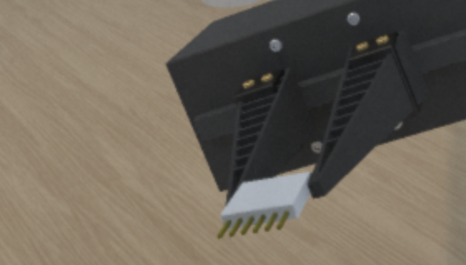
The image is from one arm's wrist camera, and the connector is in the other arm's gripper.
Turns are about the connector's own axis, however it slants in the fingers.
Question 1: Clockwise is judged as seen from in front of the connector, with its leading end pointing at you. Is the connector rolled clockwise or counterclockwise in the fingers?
clockwise
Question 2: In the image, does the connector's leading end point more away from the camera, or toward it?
toward
